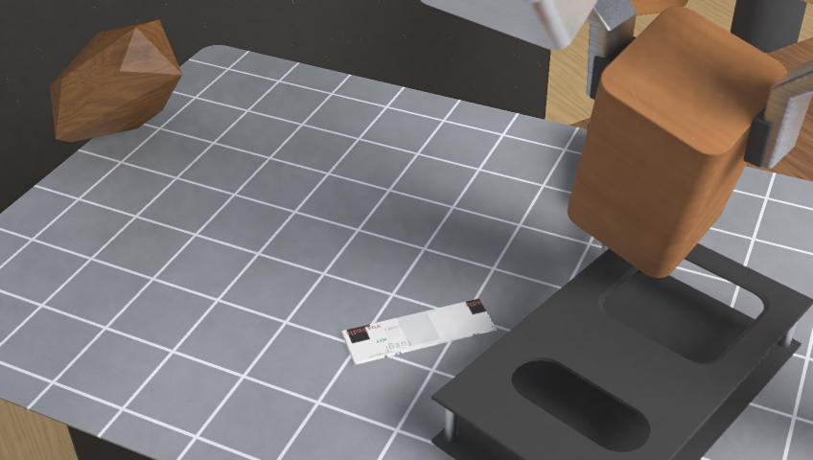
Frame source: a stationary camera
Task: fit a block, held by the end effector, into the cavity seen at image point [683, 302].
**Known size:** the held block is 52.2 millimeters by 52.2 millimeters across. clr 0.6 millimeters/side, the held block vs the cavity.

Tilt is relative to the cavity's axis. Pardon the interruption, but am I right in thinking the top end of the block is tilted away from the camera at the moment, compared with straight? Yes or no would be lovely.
No
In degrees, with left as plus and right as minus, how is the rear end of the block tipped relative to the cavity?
-7°
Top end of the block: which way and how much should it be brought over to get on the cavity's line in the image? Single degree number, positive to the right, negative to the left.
-7°
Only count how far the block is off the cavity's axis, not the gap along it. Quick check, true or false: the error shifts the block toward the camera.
False
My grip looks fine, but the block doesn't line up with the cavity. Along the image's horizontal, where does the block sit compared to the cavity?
To the left of it.
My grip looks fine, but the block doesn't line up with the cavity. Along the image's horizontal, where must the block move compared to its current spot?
To the right of it.
